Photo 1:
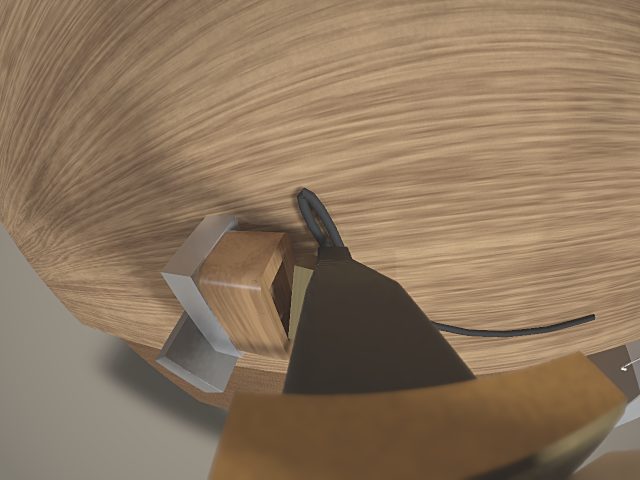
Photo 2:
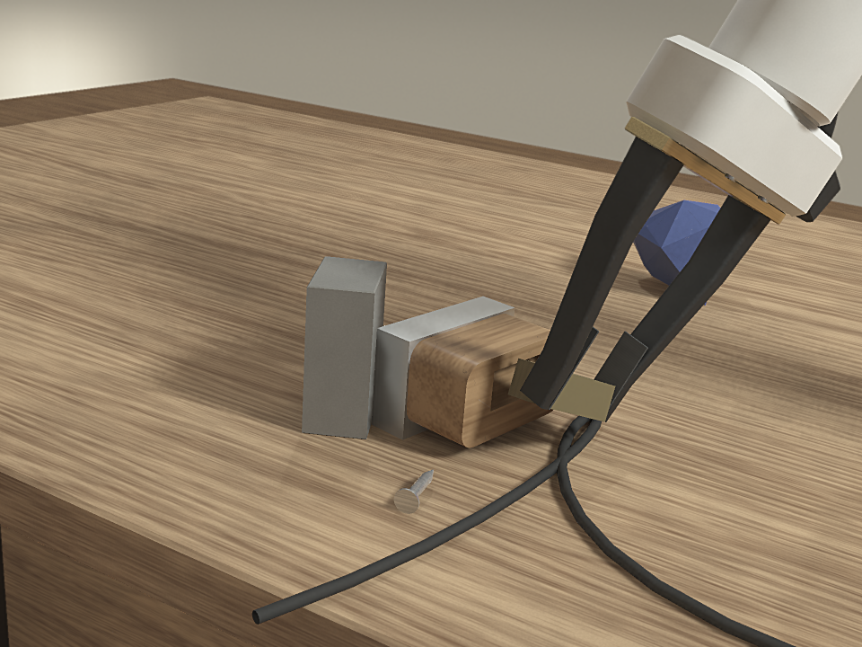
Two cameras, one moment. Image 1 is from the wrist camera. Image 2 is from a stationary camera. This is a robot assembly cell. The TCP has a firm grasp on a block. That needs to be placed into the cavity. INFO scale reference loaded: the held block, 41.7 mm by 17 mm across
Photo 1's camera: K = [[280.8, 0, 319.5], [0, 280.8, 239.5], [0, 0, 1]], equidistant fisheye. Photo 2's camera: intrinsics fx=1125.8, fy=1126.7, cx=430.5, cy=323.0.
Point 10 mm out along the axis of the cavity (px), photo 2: (540, 386)
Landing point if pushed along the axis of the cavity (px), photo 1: (284, 295)
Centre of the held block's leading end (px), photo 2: (542, 384)
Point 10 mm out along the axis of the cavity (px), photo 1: (303, 306)
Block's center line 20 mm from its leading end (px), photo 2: (575, 394)
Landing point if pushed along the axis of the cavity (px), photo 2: (530, 378)
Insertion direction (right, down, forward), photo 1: [-0.97, -0.05, 0.25]
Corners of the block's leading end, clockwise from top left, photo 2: (518, 358), (575, 374), (565, 408), (507, 394)
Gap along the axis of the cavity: 7.3 mm
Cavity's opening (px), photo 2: (523, 379)
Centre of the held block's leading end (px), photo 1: (297, 297)
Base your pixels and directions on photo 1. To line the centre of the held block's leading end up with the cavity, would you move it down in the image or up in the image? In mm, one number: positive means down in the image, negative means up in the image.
4.3
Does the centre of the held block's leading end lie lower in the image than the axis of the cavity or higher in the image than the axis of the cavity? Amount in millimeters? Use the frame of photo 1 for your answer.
Higher, 4.3 mm
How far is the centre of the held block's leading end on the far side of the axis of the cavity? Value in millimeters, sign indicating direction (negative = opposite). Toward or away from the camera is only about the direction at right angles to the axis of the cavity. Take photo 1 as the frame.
-3.6
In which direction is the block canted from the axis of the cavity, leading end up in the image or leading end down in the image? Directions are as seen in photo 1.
Up
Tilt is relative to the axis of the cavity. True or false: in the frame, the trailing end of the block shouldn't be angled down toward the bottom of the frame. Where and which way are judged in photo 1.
True
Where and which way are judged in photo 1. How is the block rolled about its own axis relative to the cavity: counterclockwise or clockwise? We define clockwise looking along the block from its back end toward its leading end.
Clockwise
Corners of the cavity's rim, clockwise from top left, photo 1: (282, 260), (298, 314), (288, 341), (268, 289)
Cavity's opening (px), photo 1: (285, 303)
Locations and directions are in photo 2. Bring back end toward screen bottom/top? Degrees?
Toward screen bottom, 3°
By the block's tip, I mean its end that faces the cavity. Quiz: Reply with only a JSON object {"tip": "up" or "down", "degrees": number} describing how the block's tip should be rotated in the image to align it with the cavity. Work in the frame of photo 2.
{"tip": "up", "degrees": 3}
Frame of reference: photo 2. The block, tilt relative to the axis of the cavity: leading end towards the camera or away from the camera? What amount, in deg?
Away, 9°
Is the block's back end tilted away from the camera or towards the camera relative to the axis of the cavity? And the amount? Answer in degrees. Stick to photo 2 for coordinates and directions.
Towards, 9°
